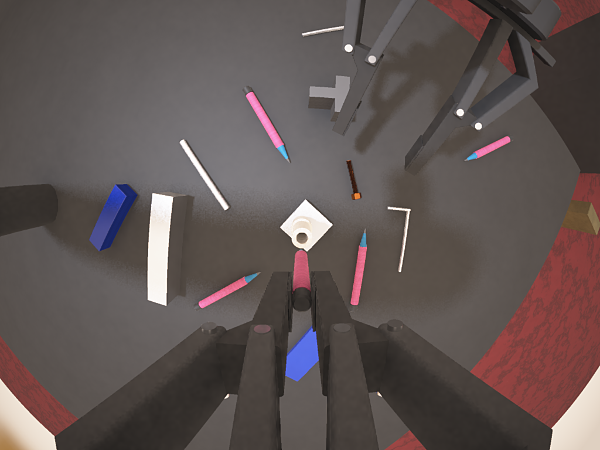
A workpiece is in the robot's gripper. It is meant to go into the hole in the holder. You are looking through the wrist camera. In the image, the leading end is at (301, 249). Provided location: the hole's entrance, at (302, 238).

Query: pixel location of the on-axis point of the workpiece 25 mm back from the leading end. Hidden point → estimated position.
(301, 258)

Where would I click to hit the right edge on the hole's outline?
(307, 238)

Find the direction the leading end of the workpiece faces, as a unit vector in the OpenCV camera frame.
[0.00, -0.15, 0.99]

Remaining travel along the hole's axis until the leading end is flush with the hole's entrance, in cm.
Unclear from nearly end-on: about 0 to 0.5 cm. A look from the side would settle it.

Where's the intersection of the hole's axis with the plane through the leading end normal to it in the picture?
(302, 238)

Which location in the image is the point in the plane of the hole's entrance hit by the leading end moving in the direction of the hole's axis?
(301, 249)

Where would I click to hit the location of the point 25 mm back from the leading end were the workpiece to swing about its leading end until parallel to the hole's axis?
(301, 258)

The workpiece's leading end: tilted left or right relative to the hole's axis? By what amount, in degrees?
0°

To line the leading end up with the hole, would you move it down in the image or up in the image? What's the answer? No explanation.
Up

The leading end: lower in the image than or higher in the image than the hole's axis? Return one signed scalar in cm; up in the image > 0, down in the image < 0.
-0.9

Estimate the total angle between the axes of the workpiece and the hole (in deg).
0°
